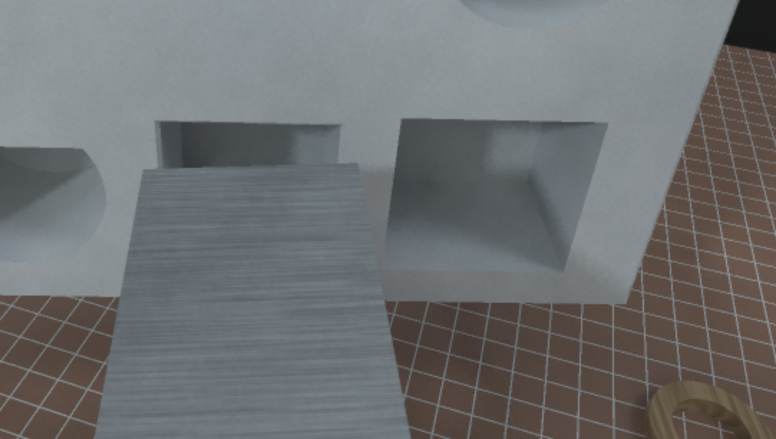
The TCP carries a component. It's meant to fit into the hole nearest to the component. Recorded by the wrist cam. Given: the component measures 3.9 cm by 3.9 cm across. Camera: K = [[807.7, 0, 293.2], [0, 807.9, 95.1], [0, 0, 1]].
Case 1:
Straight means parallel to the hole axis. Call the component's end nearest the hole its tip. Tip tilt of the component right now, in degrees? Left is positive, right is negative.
+1.9°

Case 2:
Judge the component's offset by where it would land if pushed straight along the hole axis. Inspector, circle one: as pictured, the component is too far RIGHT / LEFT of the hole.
Right

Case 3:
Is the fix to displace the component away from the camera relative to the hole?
Yes

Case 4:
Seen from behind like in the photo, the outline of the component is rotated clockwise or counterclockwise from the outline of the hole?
counterclockwise

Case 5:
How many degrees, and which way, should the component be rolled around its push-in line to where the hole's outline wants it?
2.1° clockwise.

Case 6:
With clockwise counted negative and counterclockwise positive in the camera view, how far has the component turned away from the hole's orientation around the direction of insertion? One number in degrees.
+2.1°
